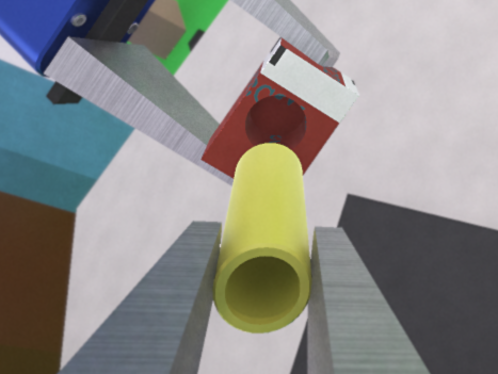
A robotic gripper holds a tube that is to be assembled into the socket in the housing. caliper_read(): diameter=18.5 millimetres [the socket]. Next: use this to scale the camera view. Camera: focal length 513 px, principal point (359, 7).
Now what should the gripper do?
Move the tube 0.65 cm toward the camera. Then guide it straight in.
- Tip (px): (268, 174)
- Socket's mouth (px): (276, 125)
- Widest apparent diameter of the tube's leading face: 67 px
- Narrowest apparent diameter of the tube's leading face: 62 px
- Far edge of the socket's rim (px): (272, 154)
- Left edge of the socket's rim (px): (245, 122)
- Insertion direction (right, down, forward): [-0.12, -0.12, 0.99]
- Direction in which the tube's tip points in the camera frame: [-0.15, -0.13, 0.98]
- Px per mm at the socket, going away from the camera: 3.2
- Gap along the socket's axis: 2.00 cm
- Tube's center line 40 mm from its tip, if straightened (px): (257, 269)
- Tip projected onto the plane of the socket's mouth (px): (272, 145)
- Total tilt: 2°
